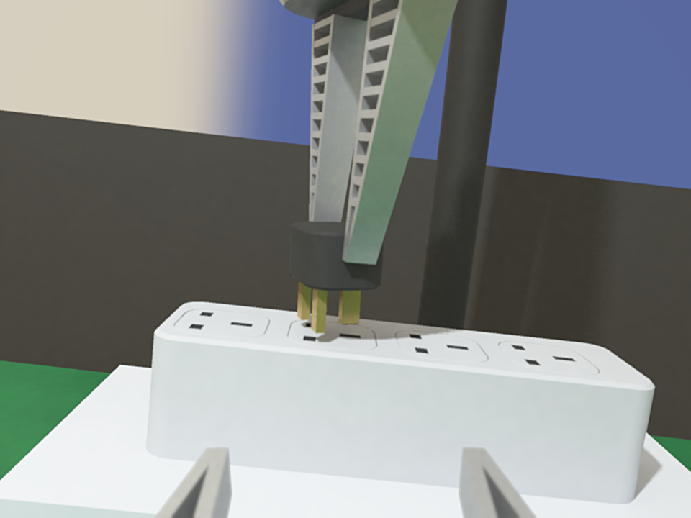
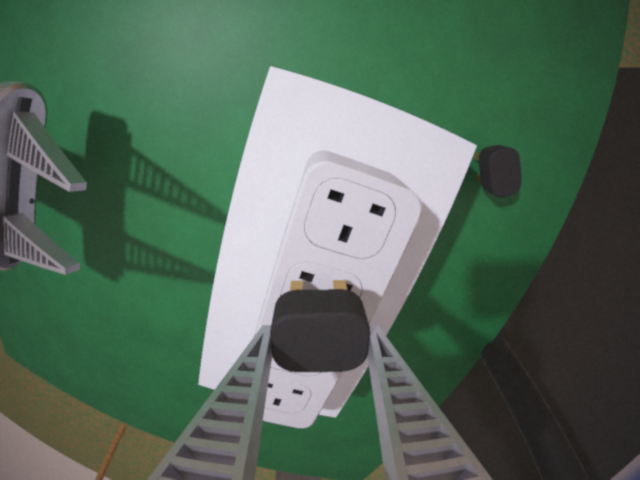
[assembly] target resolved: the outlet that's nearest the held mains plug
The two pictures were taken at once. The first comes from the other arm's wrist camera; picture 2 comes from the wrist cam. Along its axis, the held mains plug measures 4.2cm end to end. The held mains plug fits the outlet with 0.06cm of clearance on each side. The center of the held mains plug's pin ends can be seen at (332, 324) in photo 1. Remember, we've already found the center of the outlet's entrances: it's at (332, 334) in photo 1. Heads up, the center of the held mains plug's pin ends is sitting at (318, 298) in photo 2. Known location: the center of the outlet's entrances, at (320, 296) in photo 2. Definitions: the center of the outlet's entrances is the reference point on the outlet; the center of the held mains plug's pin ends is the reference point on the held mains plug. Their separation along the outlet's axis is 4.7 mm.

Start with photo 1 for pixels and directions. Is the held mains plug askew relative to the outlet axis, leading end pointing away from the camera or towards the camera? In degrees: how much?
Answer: 0 degrees
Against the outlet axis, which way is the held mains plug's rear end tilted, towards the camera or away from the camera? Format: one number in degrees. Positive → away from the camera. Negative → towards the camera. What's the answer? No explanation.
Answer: 0
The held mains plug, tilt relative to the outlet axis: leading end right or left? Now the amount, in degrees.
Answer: Right, 4 degrees
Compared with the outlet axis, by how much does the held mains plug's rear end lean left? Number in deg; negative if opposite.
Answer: 4
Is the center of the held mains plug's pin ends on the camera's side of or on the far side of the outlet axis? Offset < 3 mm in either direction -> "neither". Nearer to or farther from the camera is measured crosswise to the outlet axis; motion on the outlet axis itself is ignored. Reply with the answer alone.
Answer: neither
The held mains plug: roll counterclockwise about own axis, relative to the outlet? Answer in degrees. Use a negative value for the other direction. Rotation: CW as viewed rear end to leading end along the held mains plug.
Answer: 18
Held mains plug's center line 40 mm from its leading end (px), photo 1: (336, 230)
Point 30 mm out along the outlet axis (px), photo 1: (340, 265)
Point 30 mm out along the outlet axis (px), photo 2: (321, 329)
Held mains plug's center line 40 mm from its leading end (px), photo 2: (320, 344)
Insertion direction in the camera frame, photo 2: [-0.01, -0.38, 0.92]
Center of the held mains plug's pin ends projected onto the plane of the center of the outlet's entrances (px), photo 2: (318, 294)
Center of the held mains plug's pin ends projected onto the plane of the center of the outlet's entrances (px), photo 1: (330, 334)
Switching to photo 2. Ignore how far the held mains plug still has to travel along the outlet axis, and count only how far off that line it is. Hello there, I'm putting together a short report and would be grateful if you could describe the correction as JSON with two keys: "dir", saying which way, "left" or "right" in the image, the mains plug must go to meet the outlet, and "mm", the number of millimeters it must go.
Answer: {"dir": "right", "mm": 1}
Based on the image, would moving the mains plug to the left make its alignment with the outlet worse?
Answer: Yes
